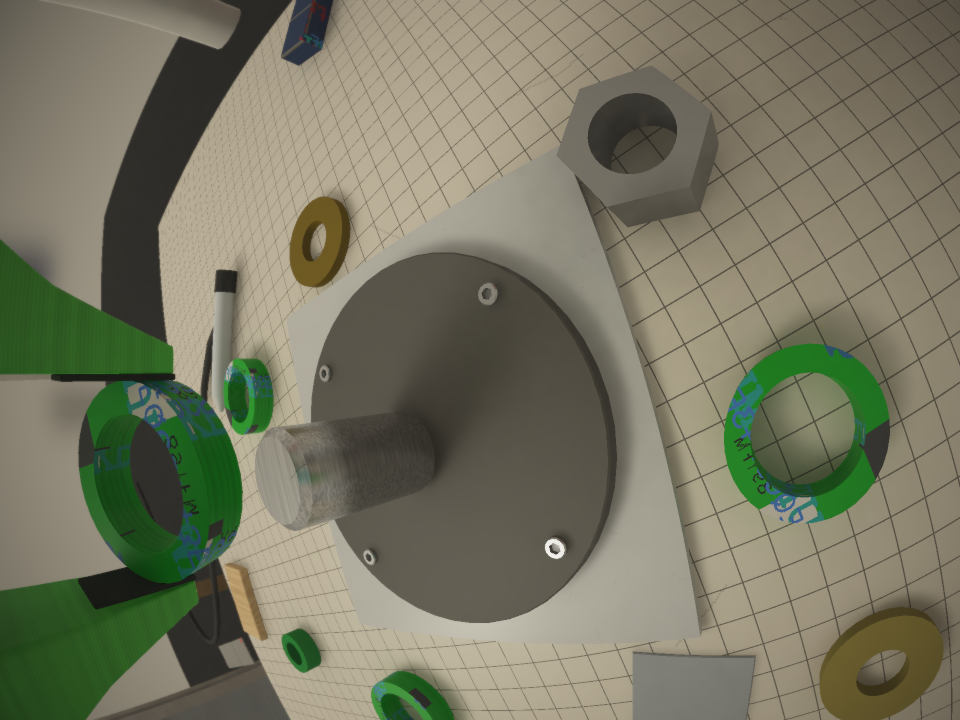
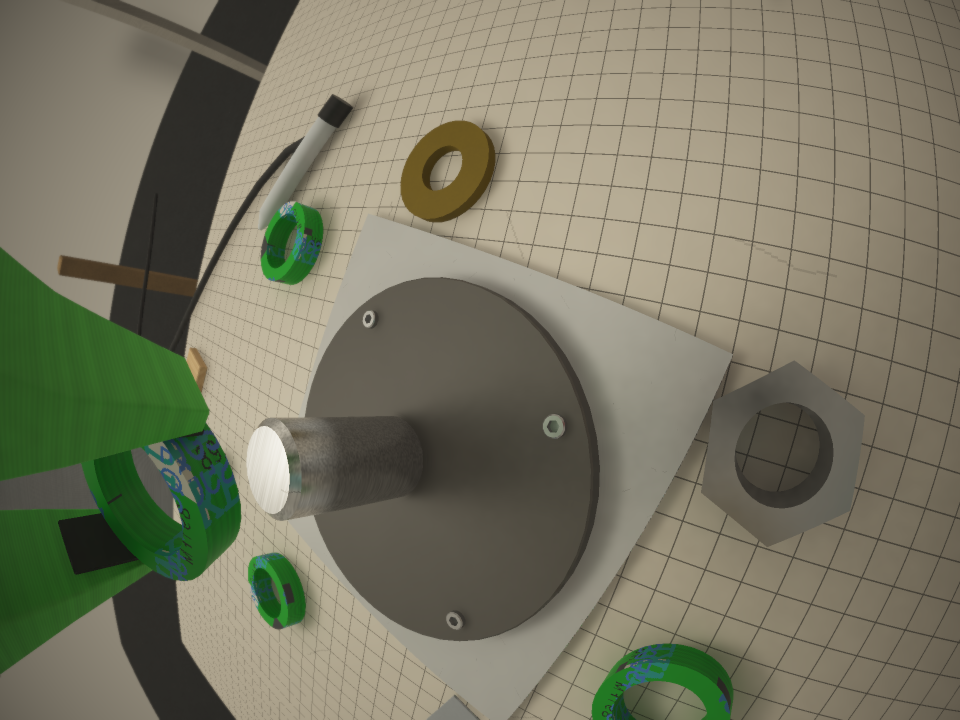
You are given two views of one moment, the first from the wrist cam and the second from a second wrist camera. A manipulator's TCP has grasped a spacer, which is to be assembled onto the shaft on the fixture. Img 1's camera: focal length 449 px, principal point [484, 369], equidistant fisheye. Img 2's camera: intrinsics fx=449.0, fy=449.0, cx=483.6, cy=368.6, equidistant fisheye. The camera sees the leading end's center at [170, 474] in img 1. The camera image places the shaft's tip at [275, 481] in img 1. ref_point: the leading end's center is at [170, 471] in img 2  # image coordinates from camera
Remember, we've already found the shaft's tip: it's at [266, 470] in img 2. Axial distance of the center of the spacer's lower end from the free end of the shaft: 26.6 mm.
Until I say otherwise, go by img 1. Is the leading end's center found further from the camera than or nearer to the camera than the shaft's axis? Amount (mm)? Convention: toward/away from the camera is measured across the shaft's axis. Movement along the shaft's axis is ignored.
Nearer, 5 mm
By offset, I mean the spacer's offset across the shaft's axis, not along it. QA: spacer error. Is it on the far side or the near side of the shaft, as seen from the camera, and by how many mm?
Near side, 5 mm
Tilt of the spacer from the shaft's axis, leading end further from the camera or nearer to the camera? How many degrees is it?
Further, 29°
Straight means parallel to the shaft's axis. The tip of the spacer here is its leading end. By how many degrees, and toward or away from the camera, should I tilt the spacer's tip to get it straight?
29 degrees, toward the camera.
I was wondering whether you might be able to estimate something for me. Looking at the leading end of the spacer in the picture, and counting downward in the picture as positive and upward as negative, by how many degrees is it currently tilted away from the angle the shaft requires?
-6°
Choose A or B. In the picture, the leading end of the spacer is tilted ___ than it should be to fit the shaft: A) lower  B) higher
B
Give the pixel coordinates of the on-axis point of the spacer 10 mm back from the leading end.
[135, 485]
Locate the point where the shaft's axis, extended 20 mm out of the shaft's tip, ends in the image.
[197, 496]
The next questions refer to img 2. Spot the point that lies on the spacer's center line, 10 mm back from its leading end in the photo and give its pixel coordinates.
[135, 494]
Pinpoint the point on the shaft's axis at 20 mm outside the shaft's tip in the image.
[189, 476]
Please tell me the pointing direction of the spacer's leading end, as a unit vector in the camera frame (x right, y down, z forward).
[0.16, -0.26, 0.95]
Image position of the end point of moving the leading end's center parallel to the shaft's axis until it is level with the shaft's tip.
[280, 464]
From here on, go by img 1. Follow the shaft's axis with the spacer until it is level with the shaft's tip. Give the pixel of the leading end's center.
[280, 457]
